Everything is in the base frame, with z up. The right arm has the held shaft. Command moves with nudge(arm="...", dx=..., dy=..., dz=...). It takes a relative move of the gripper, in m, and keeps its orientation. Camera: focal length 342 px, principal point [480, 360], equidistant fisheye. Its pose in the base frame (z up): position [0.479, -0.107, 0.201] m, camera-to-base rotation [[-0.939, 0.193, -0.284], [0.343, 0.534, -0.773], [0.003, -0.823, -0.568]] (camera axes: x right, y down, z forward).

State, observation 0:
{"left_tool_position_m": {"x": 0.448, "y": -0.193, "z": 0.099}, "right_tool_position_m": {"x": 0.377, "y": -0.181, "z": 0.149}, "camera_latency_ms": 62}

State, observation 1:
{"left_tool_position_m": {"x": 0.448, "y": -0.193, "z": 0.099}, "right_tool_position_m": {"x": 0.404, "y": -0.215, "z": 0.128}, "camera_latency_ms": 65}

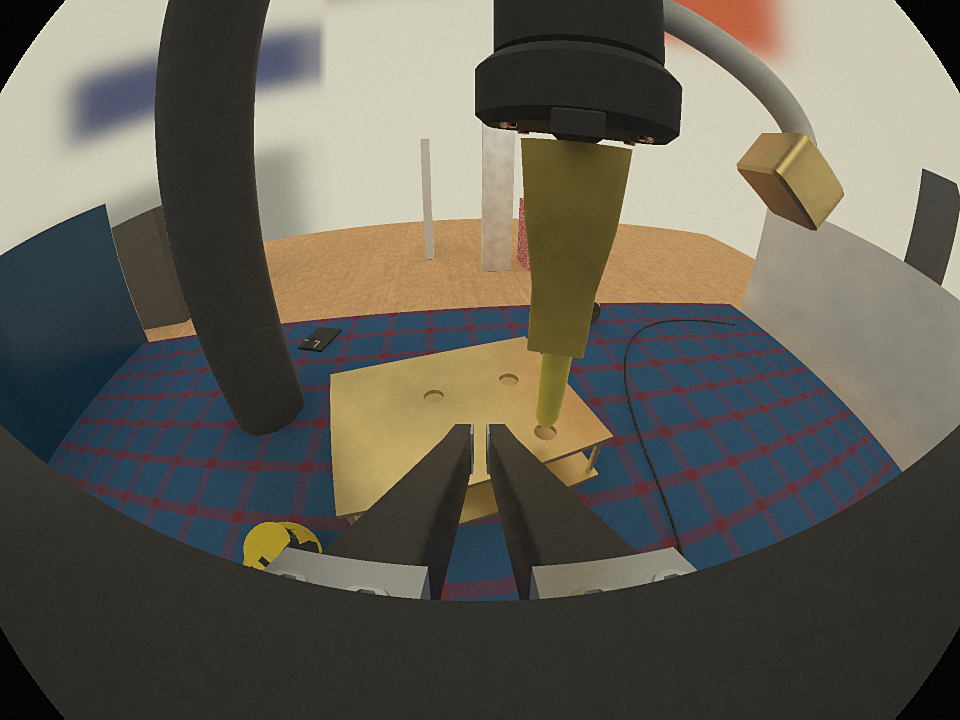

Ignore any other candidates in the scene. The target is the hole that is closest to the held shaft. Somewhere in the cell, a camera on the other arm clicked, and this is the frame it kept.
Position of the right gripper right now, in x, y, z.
{"x": 0.404, "y": -0.215, "z": 0.128}
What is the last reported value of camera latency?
65 ms
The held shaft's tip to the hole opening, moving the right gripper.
nudge(arm="right", dx=-0.005, dy=-0.005, dz=-0.015)
